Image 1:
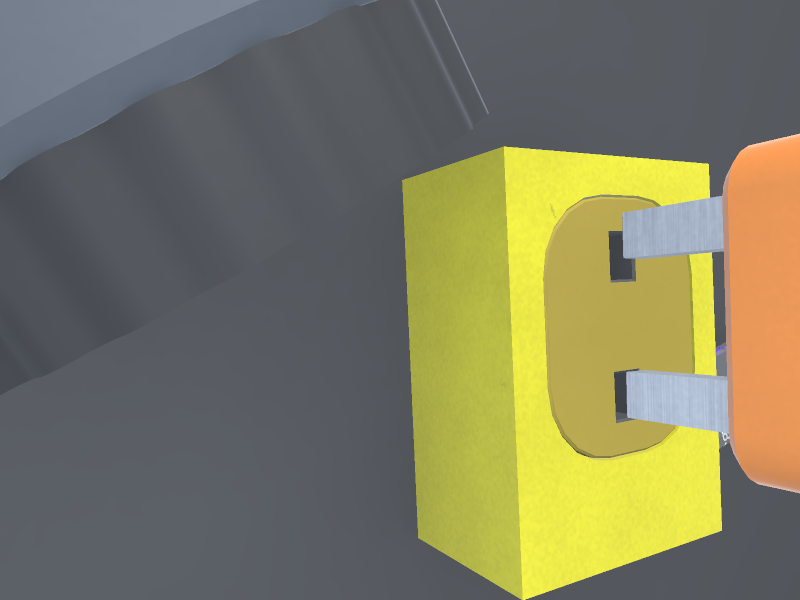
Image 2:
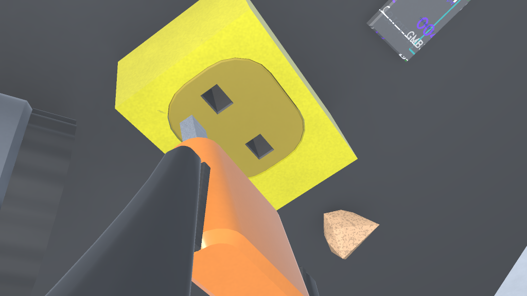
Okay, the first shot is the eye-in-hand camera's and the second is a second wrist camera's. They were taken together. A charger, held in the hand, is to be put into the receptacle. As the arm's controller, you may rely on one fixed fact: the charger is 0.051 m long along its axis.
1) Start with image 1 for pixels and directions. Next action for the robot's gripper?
Turn the charger 2.4 deg anticlockwise, as seen from its rear end. Move the charger 1.7 mm toward the bottom of the picture and 8.4 mm away from the viewer. Then push it straight in.
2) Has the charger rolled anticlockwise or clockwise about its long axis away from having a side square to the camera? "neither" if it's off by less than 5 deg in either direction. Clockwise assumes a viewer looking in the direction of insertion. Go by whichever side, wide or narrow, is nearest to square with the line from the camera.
neither
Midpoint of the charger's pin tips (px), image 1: [631, 314]
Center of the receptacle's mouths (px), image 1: [625, 326]
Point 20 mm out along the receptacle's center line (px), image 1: [745, 330]
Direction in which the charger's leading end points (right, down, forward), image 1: [-0.52, 0.02, 0.86]
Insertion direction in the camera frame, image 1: [-0.49, 0.01, 0.87]
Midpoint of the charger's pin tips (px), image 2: [215, 151]
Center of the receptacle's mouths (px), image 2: [239, 124]
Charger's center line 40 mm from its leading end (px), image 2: [242, 256]
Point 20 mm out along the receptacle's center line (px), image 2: [252, 165]
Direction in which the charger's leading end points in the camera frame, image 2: [-0.23, -0.55, 0.80]
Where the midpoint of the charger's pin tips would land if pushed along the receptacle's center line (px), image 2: [212, 134]
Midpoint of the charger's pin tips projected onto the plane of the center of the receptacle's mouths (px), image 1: [586, 313]
